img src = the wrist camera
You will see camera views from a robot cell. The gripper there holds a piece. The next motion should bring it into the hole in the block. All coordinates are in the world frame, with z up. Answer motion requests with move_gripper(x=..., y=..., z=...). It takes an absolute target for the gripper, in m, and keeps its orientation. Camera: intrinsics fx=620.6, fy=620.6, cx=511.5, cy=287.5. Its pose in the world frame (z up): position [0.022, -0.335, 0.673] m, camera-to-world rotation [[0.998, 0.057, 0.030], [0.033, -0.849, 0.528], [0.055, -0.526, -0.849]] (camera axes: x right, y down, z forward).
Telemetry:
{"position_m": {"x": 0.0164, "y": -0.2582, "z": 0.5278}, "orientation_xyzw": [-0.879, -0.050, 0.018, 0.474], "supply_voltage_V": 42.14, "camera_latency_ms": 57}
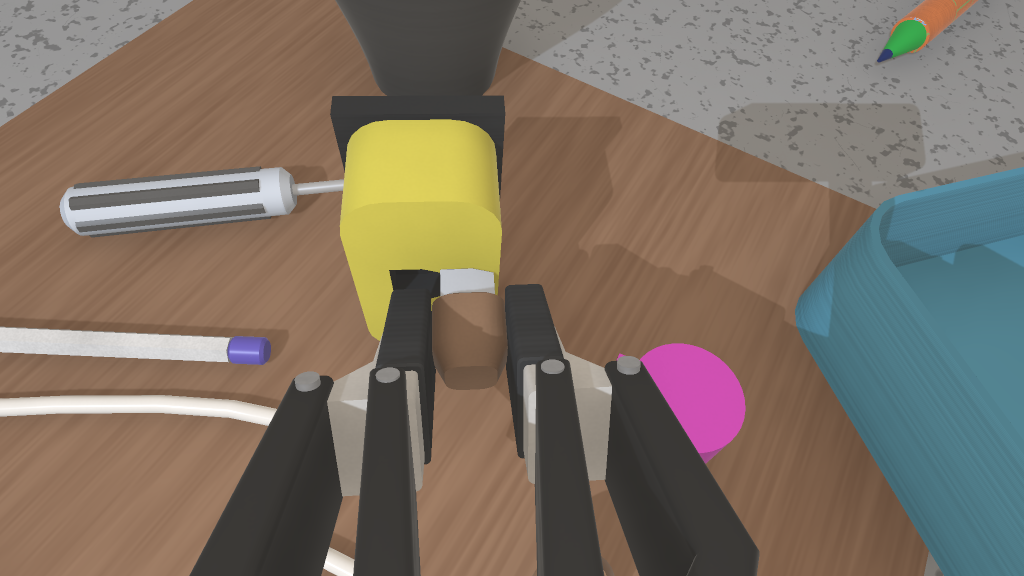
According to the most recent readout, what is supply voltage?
42.14 V
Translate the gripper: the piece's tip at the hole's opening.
move_gripper(x=0.0032, y=-0.2594, z=0.5275)
